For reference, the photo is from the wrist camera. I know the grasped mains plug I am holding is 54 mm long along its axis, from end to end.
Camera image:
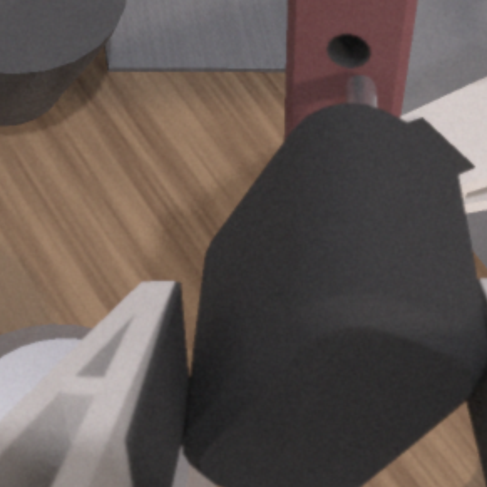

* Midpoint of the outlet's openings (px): (344, 99)
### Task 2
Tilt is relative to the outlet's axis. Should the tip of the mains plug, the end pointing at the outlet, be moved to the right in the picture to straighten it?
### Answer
Yes
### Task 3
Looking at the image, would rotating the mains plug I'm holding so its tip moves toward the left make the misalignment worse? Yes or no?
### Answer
Yes
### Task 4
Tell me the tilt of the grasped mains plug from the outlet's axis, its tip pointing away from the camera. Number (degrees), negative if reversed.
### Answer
9
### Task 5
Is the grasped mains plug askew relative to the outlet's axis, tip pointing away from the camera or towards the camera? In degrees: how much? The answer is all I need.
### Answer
Away, 9°
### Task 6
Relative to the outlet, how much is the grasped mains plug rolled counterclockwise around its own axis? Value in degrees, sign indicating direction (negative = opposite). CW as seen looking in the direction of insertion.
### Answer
-28
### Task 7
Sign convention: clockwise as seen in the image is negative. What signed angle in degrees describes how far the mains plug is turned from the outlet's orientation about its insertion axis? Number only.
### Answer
-28
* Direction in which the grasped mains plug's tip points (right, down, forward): [-0.01, -0.62, 0.78]
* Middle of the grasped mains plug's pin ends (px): (325, 130)
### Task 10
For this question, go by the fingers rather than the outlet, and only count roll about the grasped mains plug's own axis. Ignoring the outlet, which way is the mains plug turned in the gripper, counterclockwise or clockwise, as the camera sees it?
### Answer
It's turned clockwise in the gripper.
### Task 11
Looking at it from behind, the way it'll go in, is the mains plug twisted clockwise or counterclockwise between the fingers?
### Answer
clockwise
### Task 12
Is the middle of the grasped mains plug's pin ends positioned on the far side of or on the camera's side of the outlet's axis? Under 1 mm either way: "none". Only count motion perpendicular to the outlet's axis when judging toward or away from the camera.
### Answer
Far side
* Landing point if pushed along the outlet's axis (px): (328, 115)
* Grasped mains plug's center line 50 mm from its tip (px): (327, 403)
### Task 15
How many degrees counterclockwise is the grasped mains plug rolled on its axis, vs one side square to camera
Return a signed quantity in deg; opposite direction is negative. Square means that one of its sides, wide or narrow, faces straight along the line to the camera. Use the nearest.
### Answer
-32
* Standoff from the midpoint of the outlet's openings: 3.3 mm
